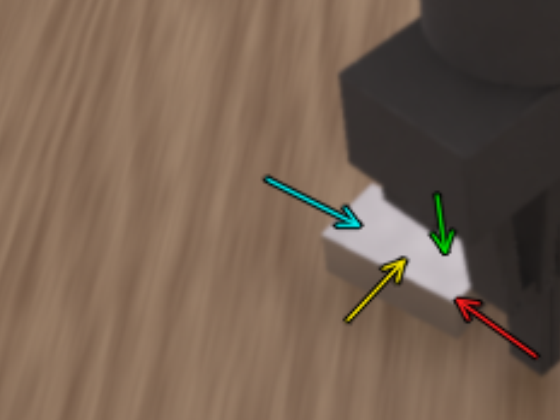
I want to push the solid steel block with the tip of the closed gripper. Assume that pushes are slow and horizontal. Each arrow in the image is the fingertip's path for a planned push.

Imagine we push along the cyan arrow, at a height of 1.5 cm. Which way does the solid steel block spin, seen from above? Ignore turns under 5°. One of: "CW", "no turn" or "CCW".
no turn
